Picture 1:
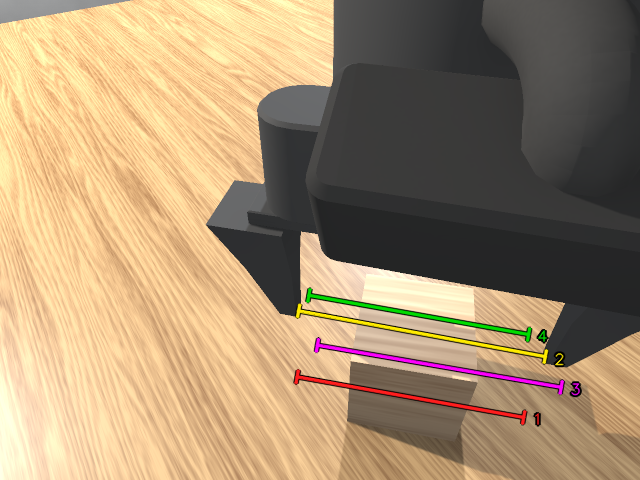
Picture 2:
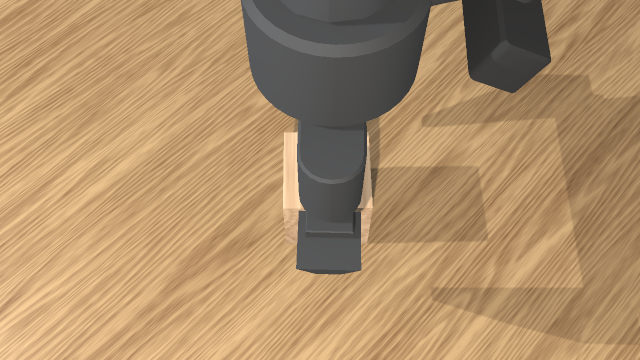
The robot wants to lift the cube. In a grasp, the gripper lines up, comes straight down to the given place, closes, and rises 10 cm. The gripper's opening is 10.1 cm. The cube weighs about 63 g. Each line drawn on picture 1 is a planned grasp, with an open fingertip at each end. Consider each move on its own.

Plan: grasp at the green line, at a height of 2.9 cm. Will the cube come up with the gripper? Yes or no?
Yes

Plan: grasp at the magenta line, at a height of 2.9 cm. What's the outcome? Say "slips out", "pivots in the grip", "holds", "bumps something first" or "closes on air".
holds
